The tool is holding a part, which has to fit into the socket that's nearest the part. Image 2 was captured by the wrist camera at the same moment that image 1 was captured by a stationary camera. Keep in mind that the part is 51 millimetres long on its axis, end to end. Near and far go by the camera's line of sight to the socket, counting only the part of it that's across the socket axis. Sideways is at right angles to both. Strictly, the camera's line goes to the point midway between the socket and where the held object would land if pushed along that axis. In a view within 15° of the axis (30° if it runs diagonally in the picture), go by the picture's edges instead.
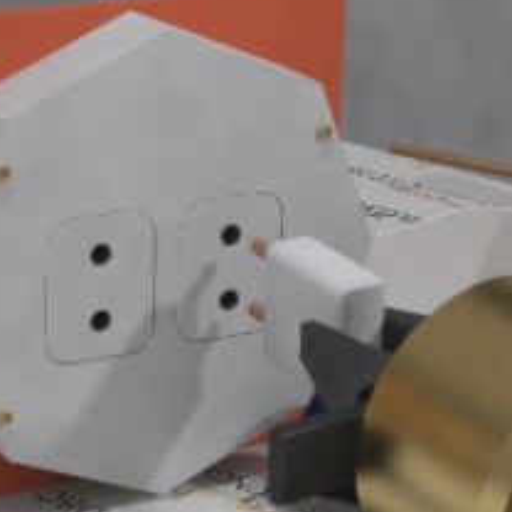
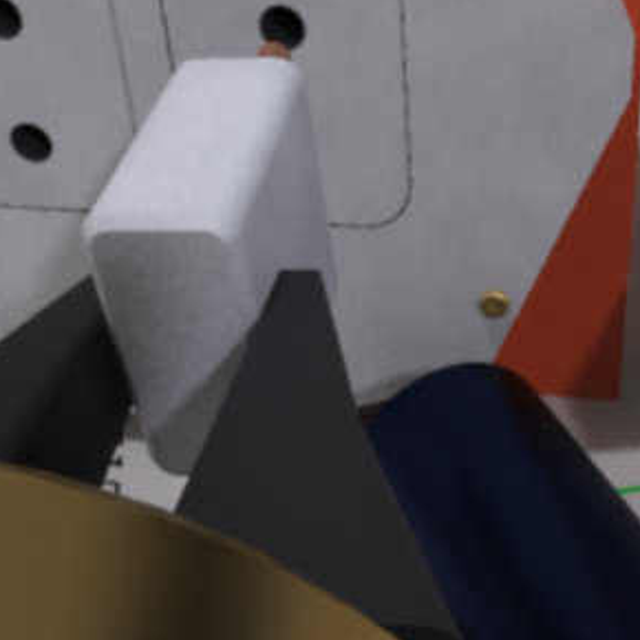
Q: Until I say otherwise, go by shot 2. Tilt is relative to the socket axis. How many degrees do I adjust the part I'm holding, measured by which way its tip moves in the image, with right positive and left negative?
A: 3°
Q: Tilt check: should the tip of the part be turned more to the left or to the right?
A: right
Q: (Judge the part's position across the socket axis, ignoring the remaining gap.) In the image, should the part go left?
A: Yes
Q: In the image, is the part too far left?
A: No
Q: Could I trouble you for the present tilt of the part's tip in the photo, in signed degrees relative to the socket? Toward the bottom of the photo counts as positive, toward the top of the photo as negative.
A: -3°
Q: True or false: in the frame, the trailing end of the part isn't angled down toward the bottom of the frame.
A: False
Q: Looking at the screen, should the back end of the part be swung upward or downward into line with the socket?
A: upward
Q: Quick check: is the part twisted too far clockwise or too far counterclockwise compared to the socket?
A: counterclockwise
